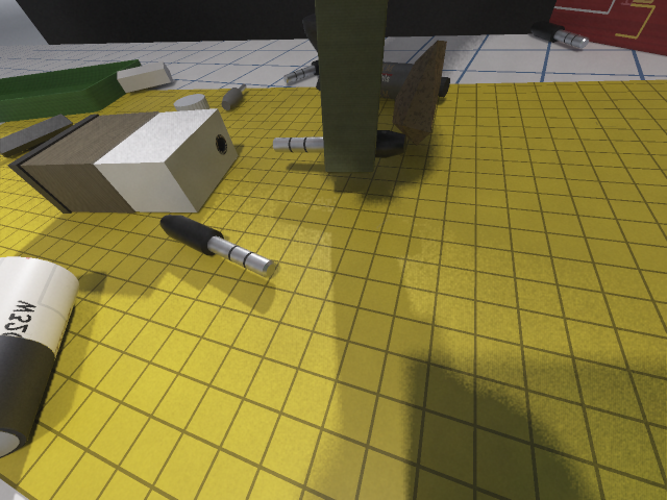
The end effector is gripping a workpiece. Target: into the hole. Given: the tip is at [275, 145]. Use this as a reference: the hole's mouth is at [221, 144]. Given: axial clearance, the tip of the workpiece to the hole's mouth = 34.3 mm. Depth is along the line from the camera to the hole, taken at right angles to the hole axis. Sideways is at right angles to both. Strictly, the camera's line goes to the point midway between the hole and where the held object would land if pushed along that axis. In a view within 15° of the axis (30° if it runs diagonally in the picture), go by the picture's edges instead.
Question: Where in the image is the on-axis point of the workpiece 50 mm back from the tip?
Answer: [381, 144]

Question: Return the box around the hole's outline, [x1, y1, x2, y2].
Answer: [217, 137, 225, 151]

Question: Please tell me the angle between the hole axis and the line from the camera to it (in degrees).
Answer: 57°

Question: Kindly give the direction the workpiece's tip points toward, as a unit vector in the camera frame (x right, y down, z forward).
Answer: [-0.93, -0.13, 0.34]

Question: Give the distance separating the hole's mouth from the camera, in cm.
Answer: 16.3 cm

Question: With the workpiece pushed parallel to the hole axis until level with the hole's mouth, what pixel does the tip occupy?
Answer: [209, 147]

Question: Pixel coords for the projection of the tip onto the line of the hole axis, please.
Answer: [282, 142]

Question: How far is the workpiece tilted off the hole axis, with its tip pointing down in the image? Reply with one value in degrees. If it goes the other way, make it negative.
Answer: -1

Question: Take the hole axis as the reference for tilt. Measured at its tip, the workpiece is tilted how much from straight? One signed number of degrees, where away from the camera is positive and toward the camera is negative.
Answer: +10°

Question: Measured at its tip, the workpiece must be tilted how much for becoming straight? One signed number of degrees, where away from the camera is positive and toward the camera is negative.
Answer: -10°

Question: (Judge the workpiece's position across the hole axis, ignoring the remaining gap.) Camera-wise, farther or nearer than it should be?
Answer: Nearer

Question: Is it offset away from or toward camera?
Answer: Toward
